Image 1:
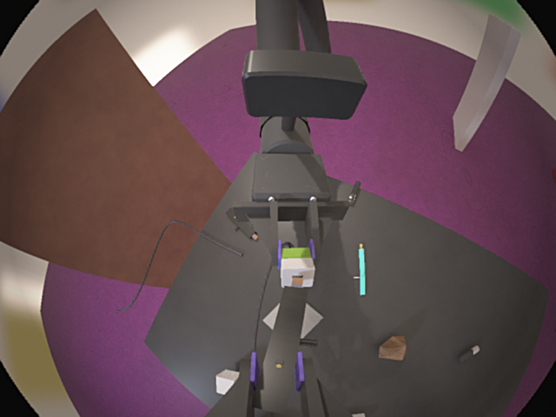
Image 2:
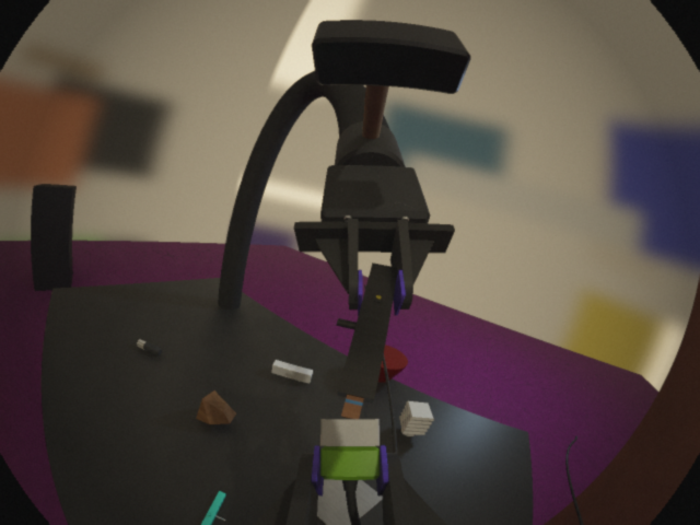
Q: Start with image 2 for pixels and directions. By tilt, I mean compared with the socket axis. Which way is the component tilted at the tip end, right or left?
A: Left
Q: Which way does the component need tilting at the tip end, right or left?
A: Right
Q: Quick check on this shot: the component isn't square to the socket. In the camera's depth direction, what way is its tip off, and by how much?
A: Toward the camera, 5.7°
